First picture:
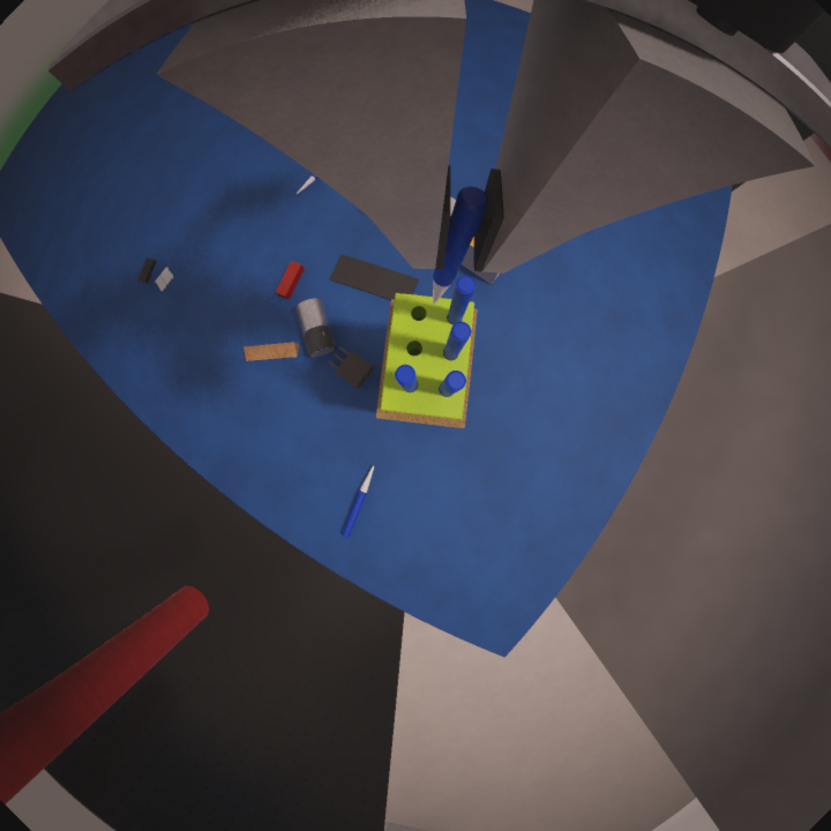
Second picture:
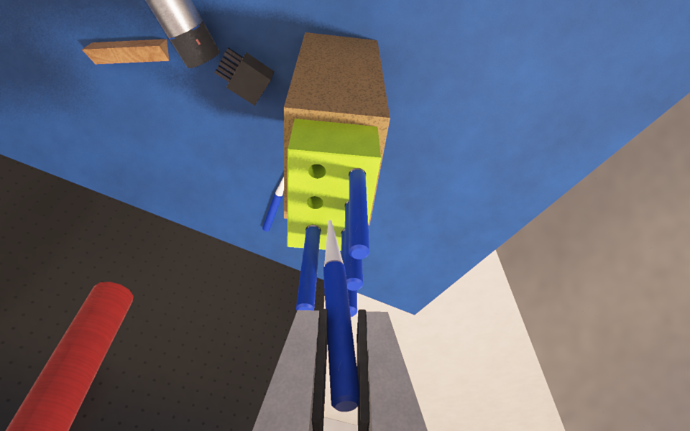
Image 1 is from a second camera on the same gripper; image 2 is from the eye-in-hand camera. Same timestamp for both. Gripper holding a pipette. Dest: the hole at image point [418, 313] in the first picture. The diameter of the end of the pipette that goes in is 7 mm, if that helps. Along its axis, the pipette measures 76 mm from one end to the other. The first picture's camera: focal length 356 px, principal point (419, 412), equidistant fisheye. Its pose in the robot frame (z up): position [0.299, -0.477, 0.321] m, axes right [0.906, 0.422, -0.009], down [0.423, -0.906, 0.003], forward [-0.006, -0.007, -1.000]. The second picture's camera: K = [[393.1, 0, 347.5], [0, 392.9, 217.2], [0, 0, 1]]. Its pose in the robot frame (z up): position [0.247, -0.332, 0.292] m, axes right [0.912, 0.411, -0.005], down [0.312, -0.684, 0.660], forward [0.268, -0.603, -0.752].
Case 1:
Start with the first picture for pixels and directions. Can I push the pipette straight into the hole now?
No. Swing the pipette's back end 5.4 deg left and 3.1 deg to the near side, pivoting on its tip. Shift the pipette 7 mm left and 3 mm to the far side. Then push it straight in.
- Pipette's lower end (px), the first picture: (434, 302)
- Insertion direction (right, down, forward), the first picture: [0.01, 0.00, 1.00]
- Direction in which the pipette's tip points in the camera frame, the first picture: [-0.09, 0.05, 0.99]
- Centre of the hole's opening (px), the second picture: (317, 171)
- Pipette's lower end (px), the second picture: (329, 221)
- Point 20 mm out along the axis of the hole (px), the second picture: (314, 198)
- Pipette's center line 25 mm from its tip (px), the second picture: (333, 264)
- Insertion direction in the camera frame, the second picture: [0.00, -0.66, 0.75]
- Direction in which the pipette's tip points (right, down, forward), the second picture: [-0.09, -0.62, 0.78]
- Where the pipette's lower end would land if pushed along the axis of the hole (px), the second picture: (332, 177)
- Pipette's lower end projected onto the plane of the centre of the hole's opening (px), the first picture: (432, 320)
